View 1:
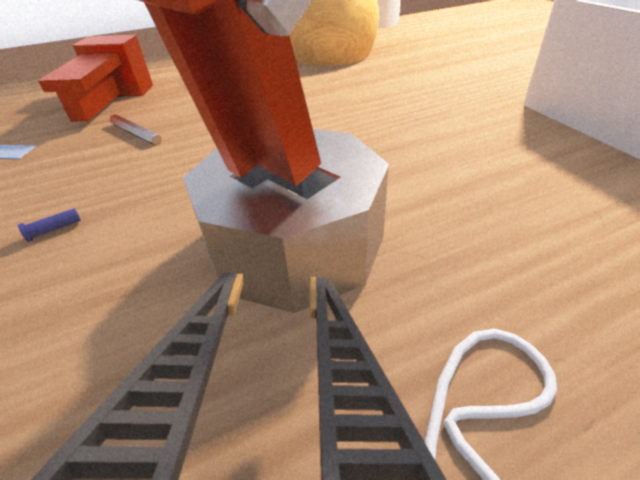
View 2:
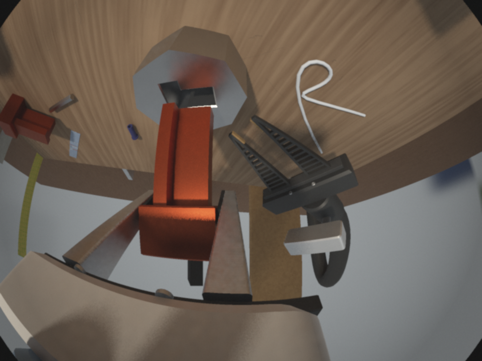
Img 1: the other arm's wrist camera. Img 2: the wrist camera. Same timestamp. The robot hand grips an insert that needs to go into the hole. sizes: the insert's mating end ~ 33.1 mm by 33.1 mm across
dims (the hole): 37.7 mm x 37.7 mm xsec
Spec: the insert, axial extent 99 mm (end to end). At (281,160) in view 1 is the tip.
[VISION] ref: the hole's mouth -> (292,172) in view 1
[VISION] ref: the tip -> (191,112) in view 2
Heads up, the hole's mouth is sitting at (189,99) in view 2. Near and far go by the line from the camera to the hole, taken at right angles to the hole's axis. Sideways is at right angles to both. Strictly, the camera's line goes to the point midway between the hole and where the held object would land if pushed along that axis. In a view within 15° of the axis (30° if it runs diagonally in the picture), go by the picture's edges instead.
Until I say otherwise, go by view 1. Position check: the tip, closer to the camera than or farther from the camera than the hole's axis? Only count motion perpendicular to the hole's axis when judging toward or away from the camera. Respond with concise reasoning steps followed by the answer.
View 1: tip at (281,160), hole at (292,172)
View 2: tip at (191,112), hole at (189,99)
Let g be the gap along the axis, d the offset away from view 1's camera, and s the offset to the right in view 1
s ≈ -4.0 mm
In view 1 it looks 5.1 mm out along the axis: 0.86 g + 0.51 d + 0.01 s = 5.1
In view 2 it looks 3.2 mm across the axis (right is positive): -0.96 d + 0.27 s = 3.2
Solving: g = 8.6 mm, d = -4.5 mm
=> closer
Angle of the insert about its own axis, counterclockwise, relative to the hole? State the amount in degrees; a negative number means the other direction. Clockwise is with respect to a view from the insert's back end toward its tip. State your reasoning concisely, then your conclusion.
Across its tip, its midline runs from (252,184) to (307,138)
Matched to the hole, that would run from (253,184) to (307,138)
So it's rolled about 1° clockwise
=> -1
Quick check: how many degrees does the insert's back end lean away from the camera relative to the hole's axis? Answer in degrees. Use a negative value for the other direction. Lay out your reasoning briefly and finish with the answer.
If it were straight, the insert would be seen about 61° from end-on
It's seen about 53° from end-on
Its back end leans 61 - 53 = 8° closer to the camera, so its tip points farther from the camera
=> -8
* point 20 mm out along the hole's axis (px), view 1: (287,129)
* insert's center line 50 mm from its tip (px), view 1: (238,38)
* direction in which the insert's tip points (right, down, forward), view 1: [0.18, 0.61, 0.77]
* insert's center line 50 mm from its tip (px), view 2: (186,177)
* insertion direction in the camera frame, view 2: [0.00, -0.94, 0.34]
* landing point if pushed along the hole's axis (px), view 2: (192,104)
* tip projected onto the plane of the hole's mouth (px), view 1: (283,178)
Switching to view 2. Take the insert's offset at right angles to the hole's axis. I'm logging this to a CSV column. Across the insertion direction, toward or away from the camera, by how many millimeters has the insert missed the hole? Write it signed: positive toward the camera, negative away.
-5.1
